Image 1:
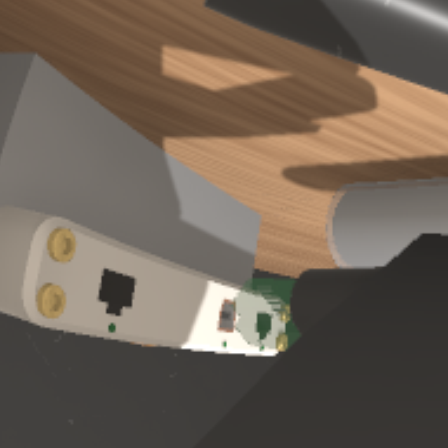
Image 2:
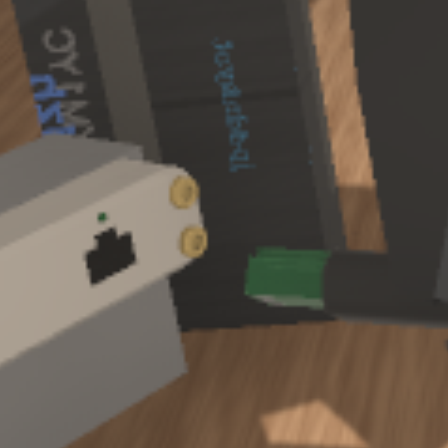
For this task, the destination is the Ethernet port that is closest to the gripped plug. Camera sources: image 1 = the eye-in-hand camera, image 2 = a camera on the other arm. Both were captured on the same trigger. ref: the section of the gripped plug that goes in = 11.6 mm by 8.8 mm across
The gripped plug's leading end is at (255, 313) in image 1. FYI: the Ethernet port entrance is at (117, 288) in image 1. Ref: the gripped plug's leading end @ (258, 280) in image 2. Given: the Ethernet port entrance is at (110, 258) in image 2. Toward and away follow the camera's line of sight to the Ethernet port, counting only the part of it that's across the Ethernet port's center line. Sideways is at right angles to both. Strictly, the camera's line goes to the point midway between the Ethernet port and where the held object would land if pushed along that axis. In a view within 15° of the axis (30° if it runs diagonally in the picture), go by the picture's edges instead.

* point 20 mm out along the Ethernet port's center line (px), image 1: (197, 306)
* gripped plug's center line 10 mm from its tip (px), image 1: (298, 316)
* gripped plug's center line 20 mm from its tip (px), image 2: (366, 287)
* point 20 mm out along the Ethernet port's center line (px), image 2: (184, 274)
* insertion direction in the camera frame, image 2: [-0.73, -0.15, 0.67]
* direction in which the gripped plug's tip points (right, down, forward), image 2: [-0.92, -0.05, 0.39]
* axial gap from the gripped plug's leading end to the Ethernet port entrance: 34.6 mm
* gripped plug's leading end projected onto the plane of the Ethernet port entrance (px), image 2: (127, 252)
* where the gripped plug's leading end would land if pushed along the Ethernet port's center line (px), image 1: (106, 283)

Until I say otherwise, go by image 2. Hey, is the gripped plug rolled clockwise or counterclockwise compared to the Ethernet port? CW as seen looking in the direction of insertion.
clockwise

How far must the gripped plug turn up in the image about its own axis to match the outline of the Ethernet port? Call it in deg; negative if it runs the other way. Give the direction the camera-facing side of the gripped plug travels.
-35

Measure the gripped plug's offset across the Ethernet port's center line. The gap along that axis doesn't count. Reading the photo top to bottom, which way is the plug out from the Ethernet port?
Toward the top

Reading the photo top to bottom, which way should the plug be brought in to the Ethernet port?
Toward the bottom

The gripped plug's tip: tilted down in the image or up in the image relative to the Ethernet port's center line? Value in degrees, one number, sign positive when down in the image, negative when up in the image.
8

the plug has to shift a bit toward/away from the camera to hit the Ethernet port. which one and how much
toward, 3.7 mm

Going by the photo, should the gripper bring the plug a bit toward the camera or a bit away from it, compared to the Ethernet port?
A bit toward the camera, 3.7 mm.

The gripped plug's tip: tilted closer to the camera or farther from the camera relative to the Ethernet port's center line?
closer

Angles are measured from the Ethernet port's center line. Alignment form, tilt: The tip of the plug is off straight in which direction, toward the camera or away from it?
The tip is off straight by 19° toward the camera.
